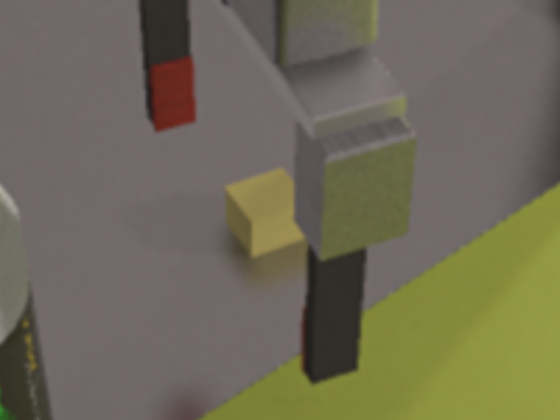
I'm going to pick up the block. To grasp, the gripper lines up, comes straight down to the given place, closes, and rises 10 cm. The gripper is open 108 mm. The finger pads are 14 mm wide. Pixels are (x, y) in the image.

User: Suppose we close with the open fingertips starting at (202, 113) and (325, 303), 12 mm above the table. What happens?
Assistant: It's held firmly, and lifts cleanly.
